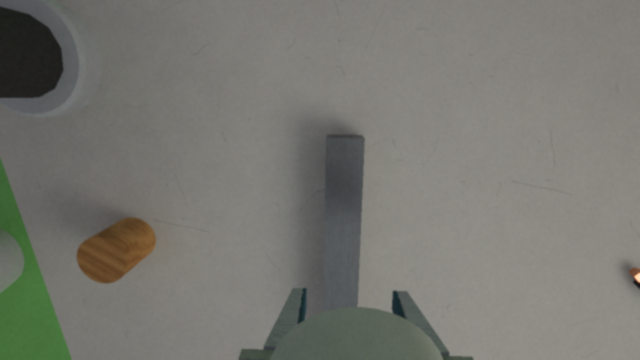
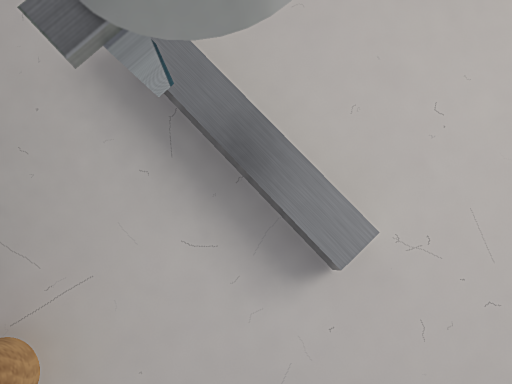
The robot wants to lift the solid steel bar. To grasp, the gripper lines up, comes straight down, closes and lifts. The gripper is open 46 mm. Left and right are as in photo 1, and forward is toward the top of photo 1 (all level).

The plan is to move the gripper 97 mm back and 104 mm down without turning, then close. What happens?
It swings in the fingers, since they grip too far from its center of mass.

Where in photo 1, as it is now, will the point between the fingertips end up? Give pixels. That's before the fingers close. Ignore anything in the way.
(342, 325)

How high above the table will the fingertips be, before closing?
6 mm

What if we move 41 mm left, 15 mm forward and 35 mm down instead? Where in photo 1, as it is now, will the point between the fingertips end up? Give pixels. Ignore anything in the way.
(282, 244)
